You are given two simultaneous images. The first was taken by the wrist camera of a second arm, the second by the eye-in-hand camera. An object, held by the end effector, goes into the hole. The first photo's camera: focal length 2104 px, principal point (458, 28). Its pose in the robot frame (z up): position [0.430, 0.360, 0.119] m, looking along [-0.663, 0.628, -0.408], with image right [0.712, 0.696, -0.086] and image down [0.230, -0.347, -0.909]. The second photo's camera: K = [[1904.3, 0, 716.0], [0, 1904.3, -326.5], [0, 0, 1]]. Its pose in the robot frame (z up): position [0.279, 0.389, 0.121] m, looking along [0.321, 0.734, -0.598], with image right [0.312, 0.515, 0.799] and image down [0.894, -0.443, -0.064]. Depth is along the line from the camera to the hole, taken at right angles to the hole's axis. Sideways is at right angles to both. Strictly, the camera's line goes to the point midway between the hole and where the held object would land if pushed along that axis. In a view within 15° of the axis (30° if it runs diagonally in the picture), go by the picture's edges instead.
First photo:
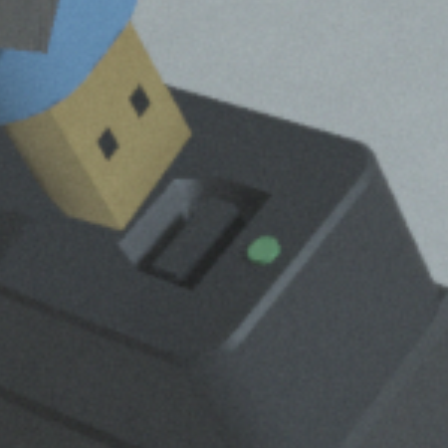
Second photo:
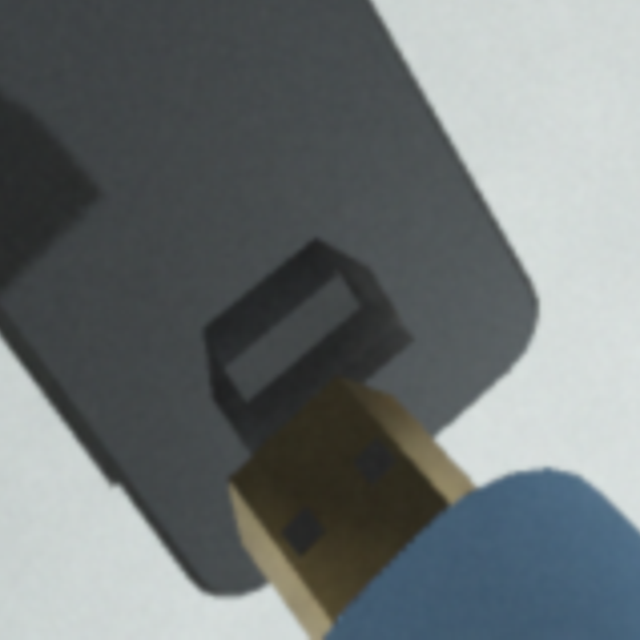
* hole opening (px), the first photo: (189, 226)
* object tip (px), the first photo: (113, 172)
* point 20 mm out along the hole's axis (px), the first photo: (64, 4)
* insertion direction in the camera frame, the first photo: [0.29, 0.72, 0.63]
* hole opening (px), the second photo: (300, 344)
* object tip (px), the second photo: (326, 475)
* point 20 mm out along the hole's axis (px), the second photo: (519, 565)
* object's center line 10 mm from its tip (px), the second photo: (437, 612)
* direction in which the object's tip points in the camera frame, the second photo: [-0.58, -0.18, 0.80]
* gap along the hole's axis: 8.2 mm
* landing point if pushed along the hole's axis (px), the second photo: (249, 390)
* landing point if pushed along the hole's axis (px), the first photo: (163, 258)
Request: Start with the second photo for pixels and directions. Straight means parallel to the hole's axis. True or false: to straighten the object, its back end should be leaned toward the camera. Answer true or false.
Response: true
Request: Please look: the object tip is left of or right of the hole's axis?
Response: left
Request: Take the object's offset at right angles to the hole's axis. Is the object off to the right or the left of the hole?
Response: It's off to the left.
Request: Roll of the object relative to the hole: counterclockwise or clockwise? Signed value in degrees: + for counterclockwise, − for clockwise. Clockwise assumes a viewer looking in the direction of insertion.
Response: 6
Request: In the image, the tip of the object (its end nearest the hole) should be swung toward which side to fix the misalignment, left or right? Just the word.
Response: left
